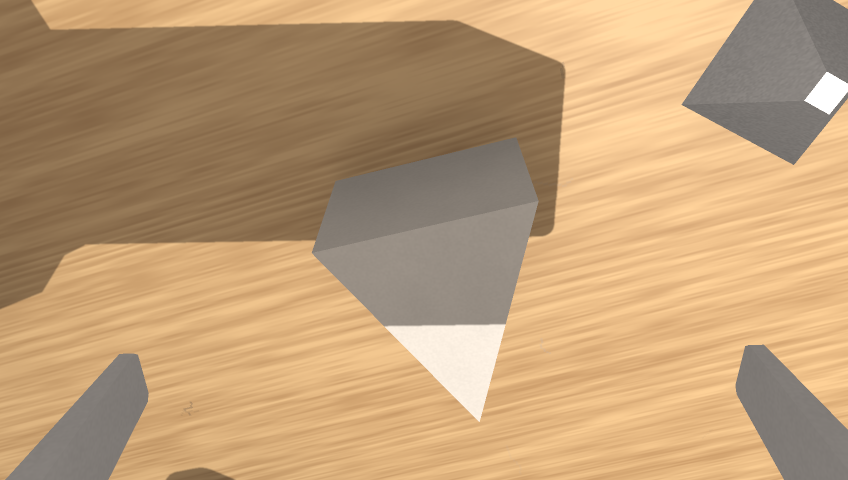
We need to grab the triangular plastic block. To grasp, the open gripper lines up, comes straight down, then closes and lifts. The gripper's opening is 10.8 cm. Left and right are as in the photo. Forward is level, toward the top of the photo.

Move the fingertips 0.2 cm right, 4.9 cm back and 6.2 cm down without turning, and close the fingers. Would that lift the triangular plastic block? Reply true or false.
true

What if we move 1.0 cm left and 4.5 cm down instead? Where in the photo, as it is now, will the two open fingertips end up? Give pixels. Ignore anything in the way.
(174, 254) and (621, 247)

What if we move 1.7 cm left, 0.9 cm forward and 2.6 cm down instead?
(104, 260) and (616, 251)

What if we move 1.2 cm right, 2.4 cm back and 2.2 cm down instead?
(252, 395) and (727, 389)

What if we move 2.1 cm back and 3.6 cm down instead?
(216, 349) and (659, 342)
